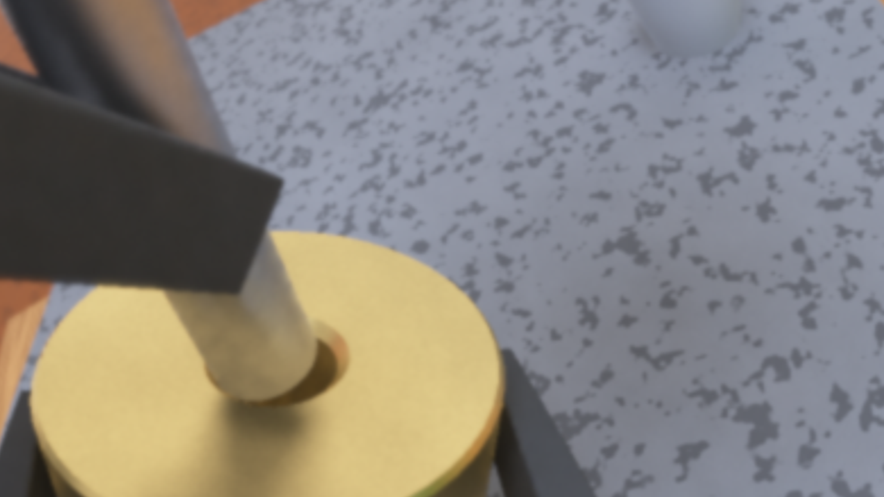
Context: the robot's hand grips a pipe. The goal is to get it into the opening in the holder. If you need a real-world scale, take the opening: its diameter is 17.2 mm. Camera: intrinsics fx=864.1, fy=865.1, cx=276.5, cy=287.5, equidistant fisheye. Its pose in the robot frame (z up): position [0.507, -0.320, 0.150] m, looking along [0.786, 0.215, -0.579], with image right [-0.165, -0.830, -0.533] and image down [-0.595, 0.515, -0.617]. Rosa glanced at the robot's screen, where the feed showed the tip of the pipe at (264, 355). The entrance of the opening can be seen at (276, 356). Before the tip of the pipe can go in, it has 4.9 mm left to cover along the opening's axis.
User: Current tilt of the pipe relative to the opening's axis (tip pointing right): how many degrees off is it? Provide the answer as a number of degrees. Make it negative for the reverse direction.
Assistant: 15

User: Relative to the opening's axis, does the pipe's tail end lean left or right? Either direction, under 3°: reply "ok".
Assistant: left

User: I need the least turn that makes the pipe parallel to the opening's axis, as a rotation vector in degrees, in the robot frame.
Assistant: [16, 8, 4]

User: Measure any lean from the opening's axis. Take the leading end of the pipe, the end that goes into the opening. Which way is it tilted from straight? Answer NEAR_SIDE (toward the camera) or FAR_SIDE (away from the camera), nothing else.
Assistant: FAR_SIDE

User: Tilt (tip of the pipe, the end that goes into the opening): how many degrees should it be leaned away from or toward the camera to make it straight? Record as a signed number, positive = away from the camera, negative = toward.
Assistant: -11°

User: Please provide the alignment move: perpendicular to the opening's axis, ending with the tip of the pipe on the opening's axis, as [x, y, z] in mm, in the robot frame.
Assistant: [5.2, -1.9, -1.4]

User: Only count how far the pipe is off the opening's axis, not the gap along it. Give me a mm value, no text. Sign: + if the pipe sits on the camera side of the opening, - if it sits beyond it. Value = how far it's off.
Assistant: 5.5

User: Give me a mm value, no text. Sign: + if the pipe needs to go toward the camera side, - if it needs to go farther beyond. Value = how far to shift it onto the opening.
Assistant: -5.5

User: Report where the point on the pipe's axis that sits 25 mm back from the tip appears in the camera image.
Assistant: (196, 222)

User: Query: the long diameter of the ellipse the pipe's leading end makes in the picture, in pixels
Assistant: 109 px

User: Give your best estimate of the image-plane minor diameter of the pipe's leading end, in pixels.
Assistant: 81 px

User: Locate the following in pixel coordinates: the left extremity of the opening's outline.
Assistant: (215, 361)

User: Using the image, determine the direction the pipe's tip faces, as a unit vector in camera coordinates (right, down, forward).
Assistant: [0.29, 0.65, 0.70]

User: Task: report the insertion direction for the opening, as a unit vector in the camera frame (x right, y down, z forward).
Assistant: [0.05, 0.82, 0.57]

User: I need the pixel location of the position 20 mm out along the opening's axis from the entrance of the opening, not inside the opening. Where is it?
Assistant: (268, 235)

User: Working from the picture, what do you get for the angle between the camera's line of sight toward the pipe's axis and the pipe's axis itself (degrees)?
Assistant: 42°

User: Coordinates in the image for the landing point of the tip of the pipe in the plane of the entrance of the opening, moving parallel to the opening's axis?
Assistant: (266, 383)
